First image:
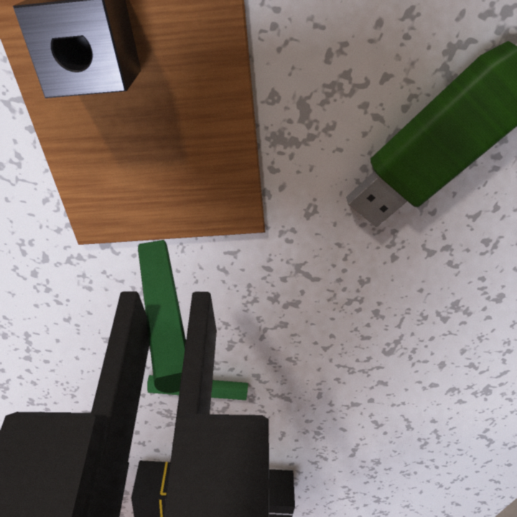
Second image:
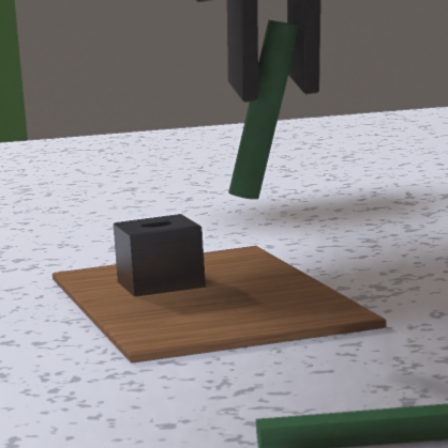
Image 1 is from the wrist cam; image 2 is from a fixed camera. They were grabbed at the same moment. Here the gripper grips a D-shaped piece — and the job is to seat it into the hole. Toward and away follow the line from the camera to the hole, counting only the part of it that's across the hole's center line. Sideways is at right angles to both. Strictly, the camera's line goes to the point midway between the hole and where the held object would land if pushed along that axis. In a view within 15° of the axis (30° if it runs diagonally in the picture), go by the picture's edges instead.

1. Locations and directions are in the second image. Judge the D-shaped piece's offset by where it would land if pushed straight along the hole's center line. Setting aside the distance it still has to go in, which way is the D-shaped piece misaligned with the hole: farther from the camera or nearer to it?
Nearer
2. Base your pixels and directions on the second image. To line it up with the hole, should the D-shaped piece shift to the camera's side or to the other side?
the other side
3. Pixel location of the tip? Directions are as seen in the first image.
(152, 248)
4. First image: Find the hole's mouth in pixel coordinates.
(71, 51)
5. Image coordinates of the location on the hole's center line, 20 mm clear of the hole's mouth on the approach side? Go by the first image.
(35, 80)
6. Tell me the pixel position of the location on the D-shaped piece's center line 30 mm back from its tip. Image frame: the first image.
(167, 343)
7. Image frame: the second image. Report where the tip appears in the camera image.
(243, 195)
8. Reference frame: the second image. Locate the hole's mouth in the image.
(156, 223)
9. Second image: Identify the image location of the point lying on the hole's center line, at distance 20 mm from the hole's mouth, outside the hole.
(150, 146)
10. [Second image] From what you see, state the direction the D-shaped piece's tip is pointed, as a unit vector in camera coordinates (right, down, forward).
[-0.16, 0.93, 0.33]
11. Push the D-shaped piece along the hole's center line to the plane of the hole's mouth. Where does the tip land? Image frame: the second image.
(246, 248)
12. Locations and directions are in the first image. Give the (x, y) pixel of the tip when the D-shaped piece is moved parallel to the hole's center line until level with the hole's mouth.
(161, 220)
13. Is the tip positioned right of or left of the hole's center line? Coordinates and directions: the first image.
right
